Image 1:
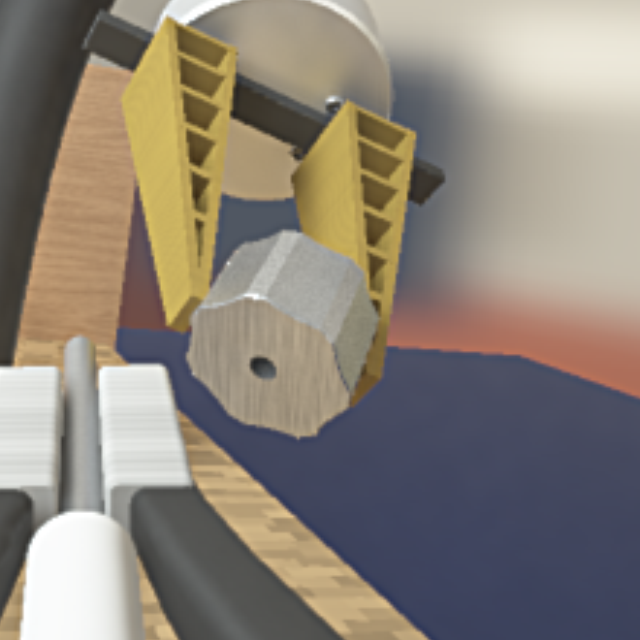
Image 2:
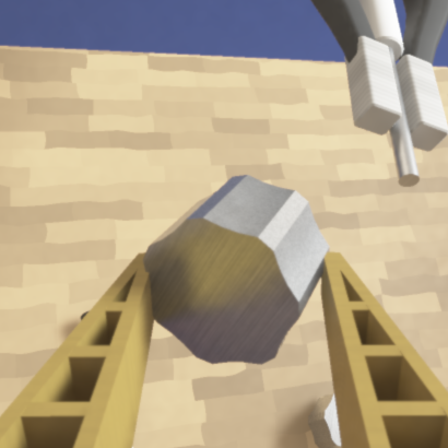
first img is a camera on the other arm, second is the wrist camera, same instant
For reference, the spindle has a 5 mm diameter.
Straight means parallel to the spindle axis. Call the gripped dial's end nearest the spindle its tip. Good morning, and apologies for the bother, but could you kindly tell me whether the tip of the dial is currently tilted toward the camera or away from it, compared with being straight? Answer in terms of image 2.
Away
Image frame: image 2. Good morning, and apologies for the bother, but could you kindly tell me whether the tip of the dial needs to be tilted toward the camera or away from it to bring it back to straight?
Toward
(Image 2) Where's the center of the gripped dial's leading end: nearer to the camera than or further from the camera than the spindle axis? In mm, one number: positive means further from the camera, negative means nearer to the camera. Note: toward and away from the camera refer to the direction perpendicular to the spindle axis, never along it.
-8.7
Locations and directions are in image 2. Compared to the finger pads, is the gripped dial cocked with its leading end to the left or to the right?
Right
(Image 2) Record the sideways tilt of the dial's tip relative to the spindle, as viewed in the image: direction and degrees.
Right, 15°
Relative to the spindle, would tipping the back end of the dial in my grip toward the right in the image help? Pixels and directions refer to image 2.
Yes
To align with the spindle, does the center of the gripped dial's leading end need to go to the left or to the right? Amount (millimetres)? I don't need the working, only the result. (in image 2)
35.5 mm right
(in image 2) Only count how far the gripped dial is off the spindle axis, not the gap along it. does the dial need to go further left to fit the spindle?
no
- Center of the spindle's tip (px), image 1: (80, 351)
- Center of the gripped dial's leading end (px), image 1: (263, 368)
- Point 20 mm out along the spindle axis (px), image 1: (79, 302)
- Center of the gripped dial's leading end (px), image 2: (258, 243)
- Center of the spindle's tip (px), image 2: (408, 180)
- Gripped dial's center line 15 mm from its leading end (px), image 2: (232, 276)
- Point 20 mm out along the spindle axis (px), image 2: (422, 250)
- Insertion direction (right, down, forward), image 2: [0.00, -0.80, 0.60]
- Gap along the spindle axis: 19.9 mm
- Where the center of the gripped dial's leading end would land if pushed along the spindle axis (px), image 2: (257, 173)
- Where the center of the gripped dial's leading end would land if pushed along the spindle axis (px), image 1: (290, 425)
